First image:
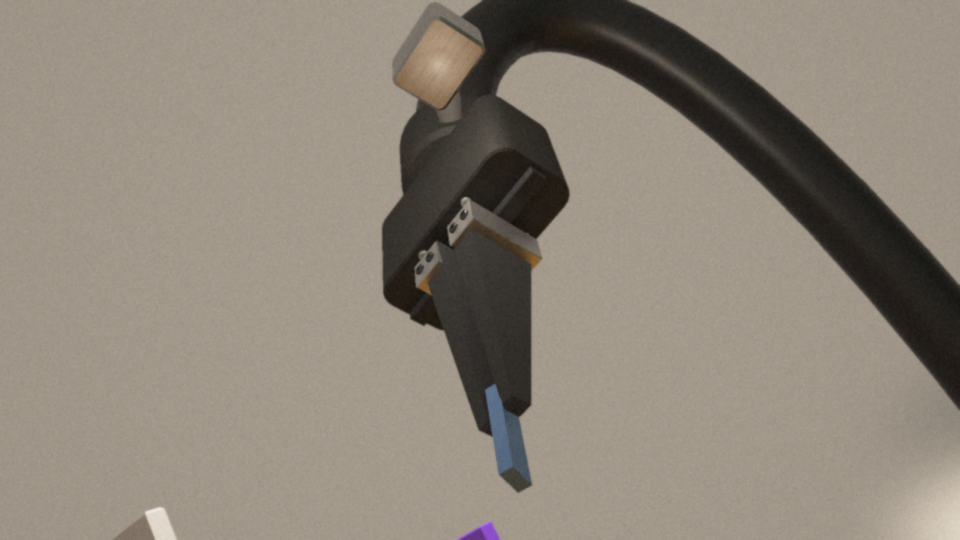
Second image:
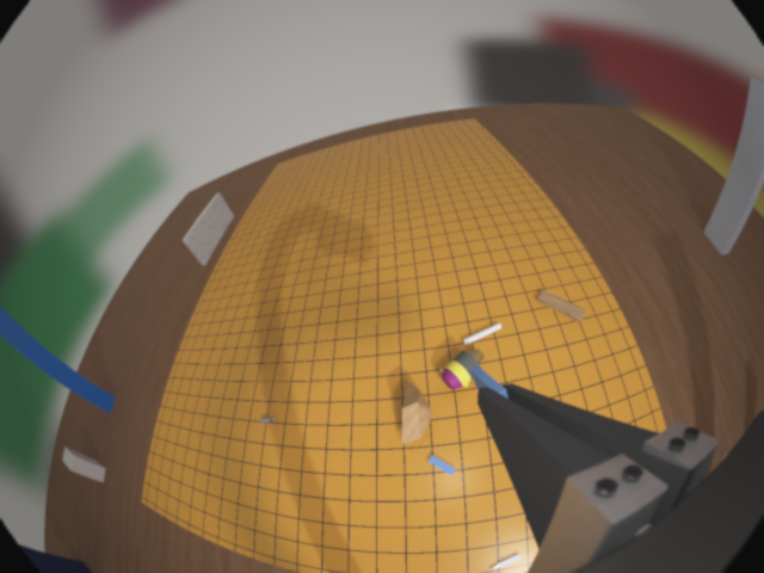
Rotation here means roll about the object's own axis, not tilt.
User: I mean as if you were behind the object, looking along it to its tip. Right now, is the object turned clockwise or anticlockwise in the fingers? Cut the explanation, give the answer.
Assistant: Anticlockwise

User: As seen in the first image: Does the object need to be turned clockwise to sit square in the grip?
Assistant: No

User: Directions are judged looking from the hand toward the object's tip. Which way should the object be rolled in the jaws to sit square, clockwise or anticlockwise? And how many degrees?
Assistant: 18° clockwise

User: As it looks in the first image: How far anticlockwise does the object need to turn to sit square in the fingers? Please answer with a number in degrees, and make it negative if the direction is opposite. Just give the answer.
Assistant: 18
